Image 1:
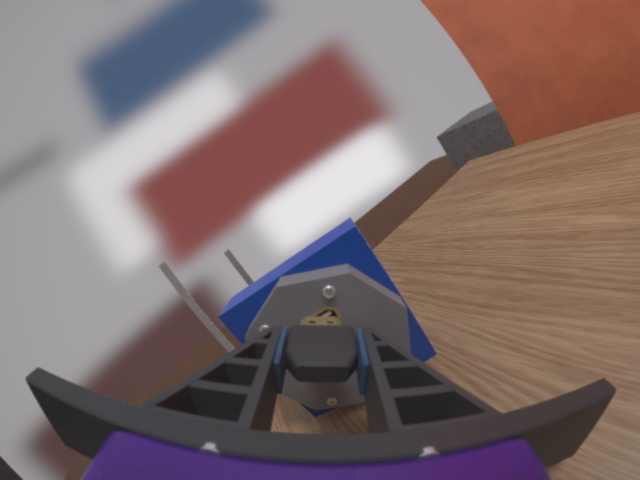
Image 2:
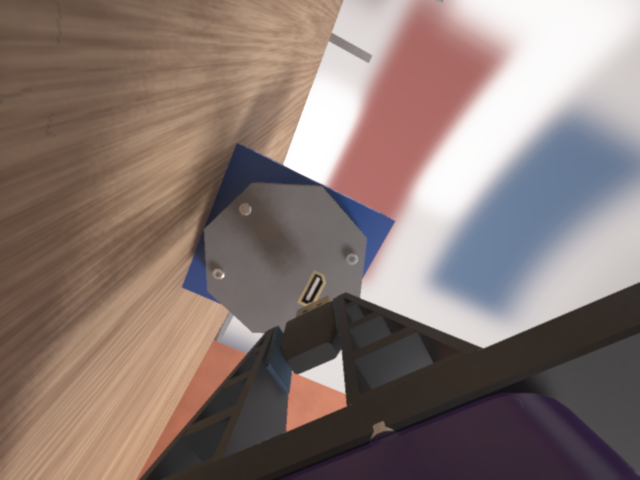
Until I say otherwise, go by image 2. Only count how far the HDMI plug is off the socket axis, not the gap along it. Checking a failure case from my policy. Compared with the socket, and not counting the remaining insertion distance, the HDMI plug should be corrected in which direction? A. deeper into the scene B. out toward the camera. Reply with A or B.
B
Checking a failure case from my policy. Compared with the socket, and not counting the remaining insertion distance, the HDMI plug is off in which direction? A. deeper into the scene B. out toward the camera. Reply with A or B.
A
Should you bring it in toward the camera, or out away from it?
In toward the camera
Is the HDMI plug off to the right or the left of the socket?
It's off to the right.
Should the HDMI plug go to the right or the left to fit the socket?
It should go to the left.
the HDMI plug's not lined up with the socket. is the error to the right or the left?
to the right
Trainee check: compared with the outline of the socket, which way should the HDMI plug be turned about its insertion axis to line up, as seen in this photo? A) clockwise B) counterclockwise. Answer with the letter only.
B
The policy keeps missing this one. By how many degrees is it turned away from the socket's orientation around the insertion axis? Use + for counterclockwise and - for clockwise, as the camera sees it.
-36°
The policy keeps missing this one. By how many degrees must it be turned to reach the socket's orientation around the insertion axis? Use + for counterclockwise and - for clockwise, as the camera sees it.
36°
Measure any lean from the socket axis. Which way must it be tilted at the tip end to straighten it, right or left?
left
